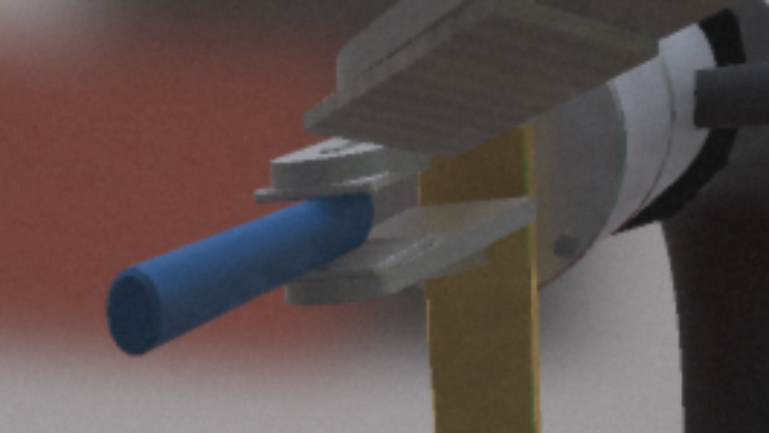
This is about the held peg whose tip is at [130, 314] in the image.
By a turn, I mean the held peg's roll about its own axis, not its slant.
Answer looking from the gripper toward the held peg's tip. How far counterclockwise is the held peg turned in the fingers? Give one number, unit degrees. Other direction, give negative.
16

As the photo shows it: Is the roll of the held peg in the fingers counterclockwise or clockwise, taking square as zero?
clockwise

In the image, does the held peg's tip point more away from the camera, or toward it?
toward

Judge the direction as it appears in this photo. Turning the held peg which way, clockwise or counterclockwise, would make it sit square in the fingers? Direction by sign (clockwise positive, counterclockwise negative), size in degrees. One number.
-16

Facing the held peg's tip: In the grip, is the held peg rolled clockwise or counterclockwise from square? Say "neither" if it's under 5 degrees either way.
clockwise
